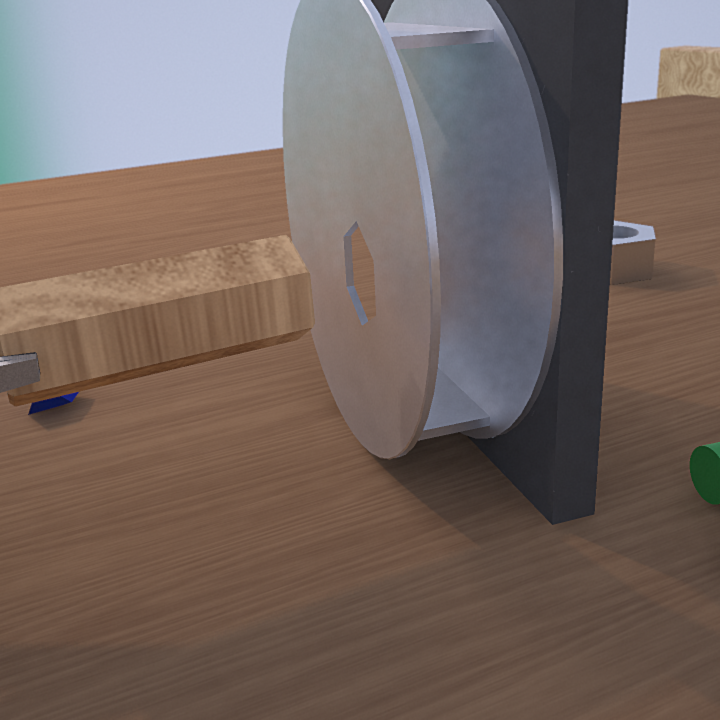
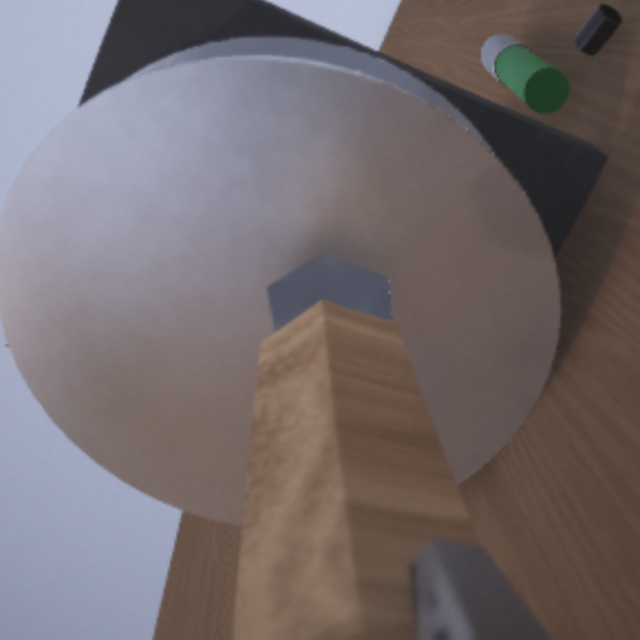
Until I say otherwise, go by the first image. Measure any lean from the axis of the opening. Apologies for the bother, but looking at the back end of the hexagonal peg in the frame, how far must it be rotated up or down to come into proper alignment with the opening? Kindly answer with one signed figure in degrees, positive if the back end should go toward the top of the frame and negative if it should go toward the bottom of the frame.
+3°

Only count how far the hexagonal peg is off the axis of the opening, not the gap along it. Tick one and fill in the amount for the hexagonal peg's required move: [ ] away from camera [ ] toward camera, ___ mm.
Toward camera, 1.4 mm

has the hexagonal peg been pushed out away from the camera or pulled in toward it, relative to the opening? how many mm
pushed out away from the camera, 1.4 mm

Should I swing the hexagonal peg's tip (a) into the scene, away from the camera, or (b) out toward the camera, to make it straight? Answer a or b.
b

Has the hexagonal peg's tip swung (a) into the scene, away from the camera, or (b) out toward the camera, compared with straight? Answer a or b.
a

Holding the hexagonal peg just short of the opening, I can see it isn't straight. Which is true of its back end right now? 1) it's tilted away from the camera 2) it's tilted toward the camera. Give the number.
2

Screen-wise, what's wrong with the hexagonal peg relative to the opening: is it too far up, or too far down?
It's too far down on the screen.

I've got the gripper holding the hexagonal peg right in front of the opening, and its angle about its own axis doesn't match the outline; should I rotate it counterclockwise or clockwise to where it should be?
Rotate it 2° clockwise.

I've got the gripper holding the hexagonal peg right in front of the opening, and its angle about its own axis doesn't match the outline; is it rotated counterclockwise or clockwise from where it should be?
It's rotated 2° counterclockwise from where it should be.
